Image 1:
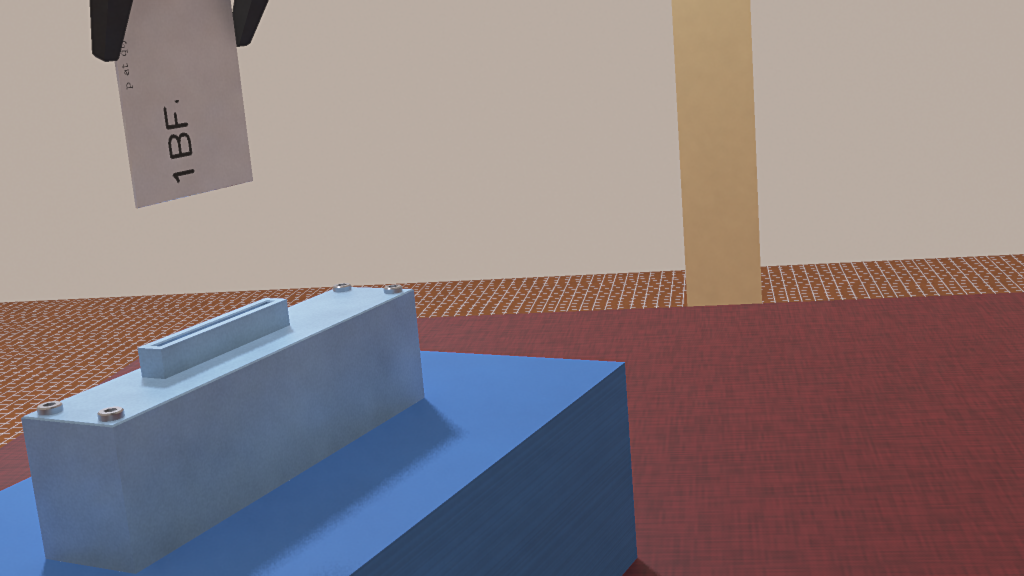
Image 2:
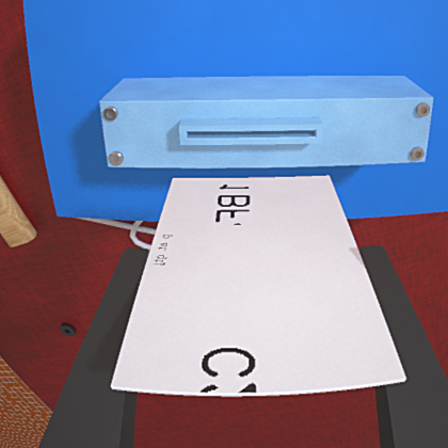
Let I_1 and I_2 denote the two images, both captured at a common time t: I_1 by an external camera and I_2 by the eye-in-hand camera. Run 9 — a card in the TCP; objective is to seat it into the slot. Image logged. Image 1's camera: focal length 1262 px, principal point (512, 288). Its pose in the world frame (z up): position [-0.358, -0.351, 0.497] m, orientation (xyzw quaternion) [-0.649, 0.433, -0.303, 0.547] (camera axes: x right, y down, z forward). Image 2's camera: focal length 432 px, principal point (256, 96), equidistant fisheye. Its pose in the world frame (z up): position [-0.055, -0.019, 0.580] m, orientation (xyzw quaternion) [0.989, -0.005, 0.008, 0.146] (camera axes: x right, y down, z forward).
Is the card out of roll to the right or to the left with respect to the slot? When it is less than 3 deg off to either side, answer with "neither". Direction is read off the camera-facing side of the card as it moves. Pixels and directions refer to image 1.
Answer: neither
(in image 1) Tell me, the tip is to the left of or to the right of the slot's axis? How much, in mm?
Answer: 0.4 mm left
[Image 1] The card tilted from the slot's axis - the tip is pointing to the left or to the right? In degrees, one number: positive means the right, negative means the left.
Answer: 0
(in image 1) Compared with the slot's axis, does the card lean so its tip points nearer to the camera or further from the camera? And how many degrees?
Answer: 1 deg nearer
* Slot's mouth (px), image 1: (216, 321)
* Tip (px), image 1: (197, 193)
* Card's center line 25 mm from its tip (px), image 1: (187, 112)
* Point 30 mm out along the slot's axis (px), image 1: (204, 228)
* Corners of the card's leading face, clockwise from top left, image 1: (139, 207), (248, 181), (250, 181), (141, 207)
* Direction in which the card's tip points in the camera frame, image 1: [0.08, 0.97, 0.21]
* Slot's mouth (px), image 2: (251, 135)
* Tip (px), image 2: (251, 178)
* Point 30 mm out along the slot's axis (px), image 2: (251, 165)
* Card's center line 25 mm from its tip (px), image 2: (252, 217)
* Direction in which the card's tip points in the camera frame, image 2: [-0.03, -0.28, 0.96]
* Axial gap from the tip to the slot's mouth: 41.0 mm
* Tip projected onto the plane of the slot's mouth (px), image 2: (250, 134)
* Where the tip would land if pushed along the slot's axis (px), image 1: (215, 321)
